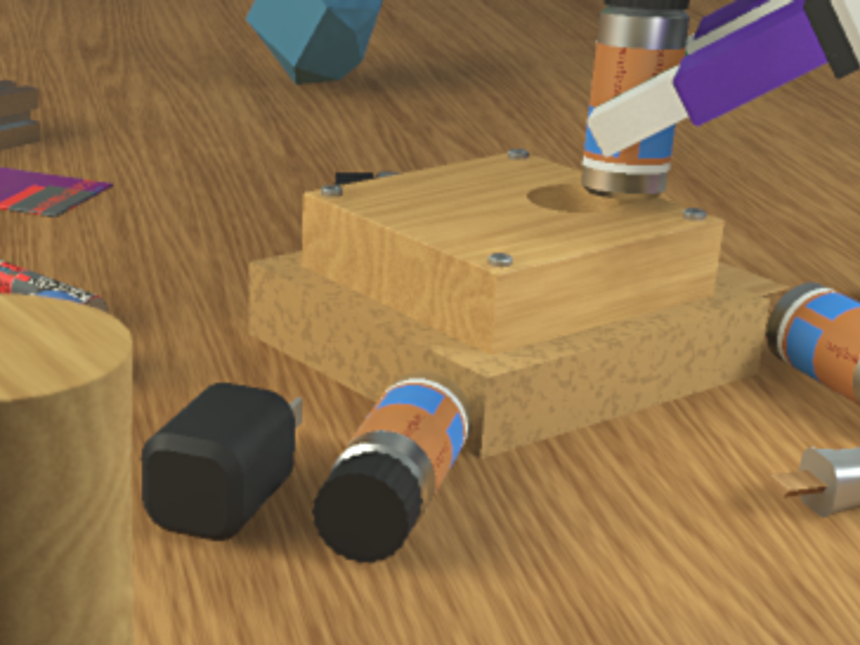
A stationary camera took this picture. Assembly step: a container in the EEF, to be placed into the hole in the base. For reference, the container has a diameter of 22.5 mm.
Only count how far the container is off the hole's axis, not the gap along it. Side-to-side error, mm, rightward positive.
12.4 mm

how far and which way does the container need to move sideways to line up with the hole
12.4 mm left

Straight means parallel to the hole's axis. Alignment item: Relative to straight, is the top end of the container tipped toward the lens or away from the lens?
The top end is tipped 6.8° away from the lens.

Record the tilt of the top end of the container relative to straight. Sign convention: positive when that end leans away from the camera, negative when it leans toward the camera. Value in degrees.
6.8°
